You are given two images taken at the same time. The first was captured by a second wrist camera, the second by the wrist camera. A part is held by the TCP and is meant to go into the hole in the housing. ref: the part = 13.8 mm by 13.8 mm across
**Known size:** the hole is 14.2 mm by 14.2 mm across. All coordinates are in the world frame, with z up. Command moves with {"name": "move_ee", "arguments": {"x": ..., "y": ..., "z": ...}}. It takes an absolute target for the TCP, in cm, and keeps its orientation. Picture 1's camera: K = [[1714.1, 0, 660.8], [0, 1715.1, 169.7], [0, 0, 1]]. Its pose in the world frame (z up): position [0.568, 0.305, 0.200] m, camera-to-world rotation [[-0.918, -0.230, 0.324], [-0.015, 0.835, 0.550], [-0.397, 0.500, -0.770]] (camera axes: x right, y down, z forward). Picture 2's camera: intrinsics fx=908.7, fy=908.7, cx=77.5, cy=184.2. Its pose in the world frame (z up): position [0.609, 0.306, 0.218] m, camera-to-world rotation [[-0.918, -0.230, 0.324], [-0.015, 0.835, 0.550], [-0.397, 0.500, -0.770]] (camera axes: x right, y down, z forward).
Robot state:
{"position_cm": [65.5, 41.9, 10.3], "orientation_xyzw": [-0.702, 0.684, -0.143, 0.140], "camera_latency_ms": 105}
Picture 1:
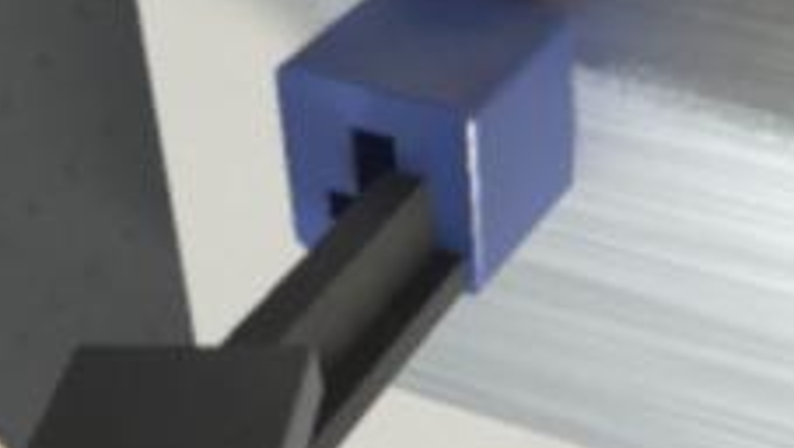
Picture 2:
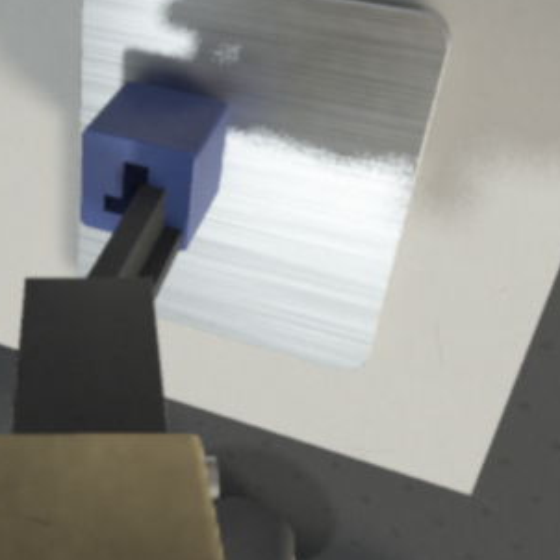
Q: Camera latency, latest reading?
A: 105 ms
